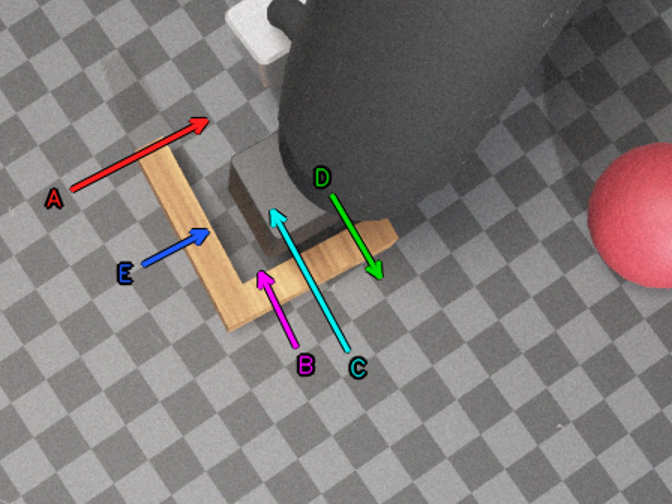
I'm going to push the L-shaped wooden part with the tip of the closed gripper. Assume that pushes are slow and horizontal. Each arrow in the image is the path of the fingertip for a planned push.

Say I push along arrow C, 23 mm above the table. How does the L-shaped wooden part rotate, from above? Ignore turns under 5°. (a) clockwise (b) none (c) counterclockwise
c
